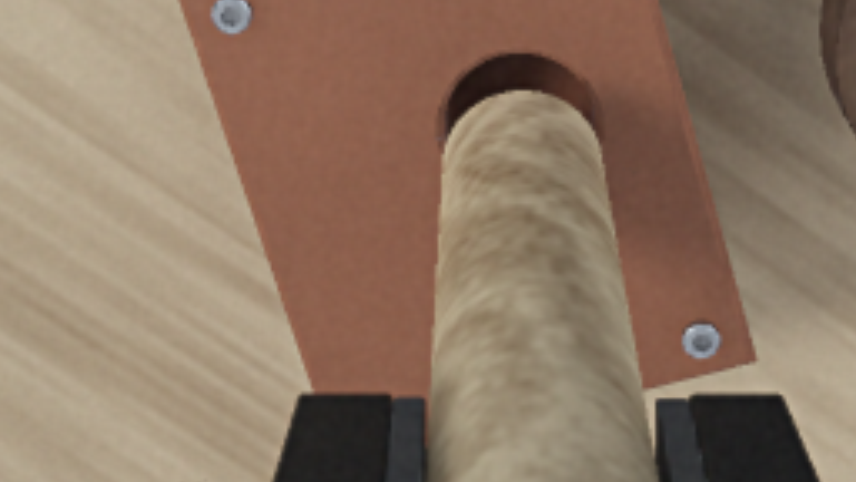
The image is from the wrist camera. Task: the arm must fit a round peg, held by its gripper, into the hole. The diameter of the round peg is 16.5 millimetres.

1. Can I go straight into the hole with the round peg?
Yes. It's lined up and straight, so push it straight in.
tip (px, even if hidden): (521, 157)
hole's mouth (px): (520, 128)
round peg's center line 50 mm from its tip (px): (539, 453)
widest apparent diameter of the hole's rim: 153 px
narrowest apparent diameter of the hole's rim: 142 px
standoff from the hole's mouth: 7.3 mm
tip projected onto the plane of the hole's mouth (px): (520, 128)
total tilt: 0.0 degrees
